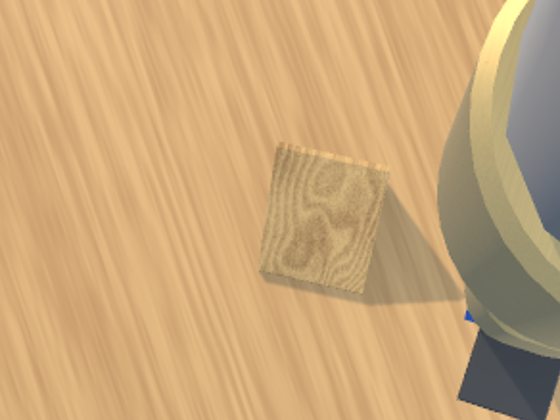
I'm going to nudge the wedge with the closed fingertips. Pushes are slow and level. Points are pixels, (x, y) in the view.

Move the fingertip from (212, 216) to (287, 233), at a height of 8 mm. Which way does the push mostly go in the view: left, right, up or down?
right

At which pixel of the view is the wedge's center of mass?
(325, 206)

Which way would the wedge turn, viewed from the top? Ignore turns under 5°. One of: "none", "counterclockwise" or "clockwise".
counterclockwise
